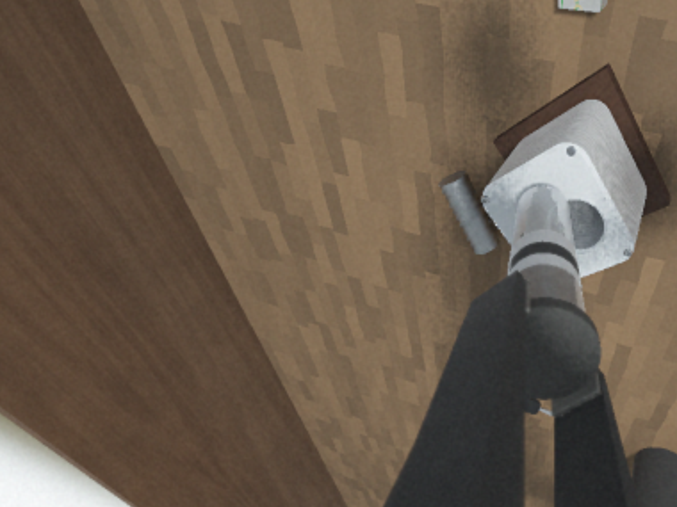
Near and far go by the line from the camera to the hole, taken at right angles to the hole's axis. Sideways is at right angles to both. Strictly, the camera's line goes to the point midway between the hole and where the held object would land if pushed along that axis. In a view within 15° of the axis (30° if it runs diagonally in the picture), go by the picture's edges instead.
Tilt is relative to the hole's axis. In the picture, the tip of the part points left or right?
left
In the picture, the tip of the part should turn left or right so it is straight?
right
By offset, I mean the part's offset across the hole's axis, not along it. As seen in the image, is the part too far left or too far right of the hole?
Too far left
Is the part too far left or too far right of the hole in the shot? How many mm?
Left, 19.7 mm
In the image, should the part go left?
No
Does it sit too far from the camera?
No.
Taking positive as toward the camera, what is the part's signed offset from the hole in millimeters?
+5.4 mm
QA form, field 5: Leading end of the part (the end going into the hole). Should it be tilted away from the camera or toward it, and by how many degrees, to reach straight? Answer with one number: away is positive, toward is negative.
-16.1°
